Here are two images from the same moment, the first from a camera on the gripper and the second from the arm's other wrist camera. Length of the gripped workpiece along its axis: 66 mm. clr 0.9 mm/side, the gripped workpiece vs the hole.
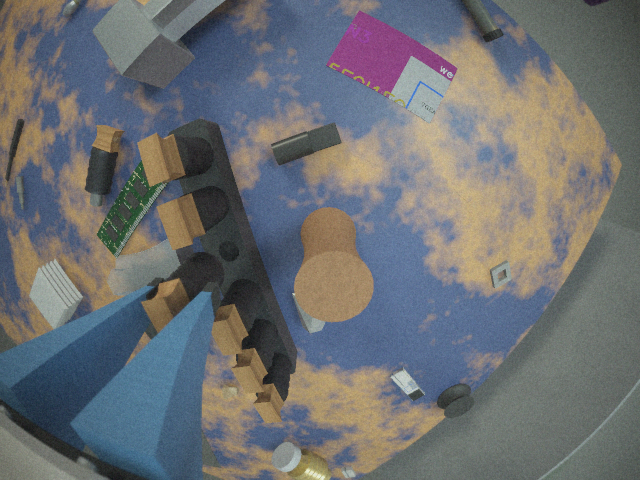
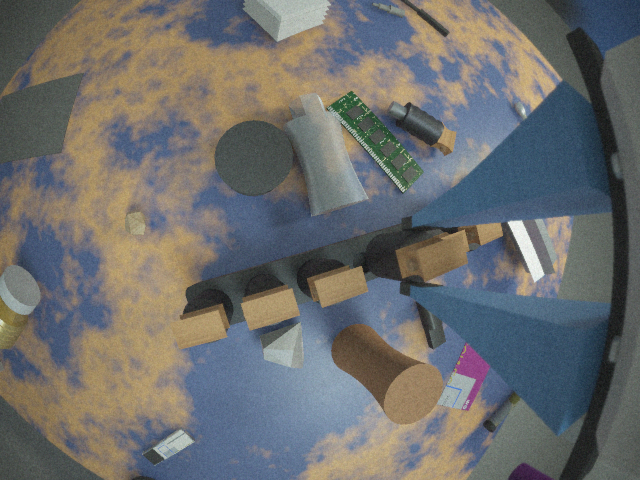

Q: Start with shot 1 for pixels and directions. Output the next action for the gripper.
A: Shift the gripped workpiece 5 mm right. Then guide it straight in.
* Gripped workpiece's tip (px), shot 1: (211, 263)
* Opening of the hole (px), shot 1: (228, 251)
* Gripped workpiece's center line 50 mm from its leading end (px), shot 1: (178, 304)
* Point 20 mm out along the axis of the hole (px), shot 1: (219, 262)
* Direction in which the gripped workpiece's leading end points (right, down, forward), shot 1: [-0.02, -0.31, 0.95]
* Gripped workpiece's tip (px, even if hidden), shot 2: (376, 255)
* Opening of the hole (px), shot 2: (363, 262)
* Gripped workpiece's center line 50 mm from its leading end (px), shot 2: (422, 256)
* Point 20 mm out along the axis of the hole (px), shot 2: (376, 263)
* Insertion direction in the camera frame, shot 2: [-0.24, 0.06, 0.97]
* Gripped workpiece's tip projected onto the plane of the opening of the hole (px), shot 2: (363, 255)
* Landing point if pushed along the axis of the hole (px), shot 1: (221, 251)
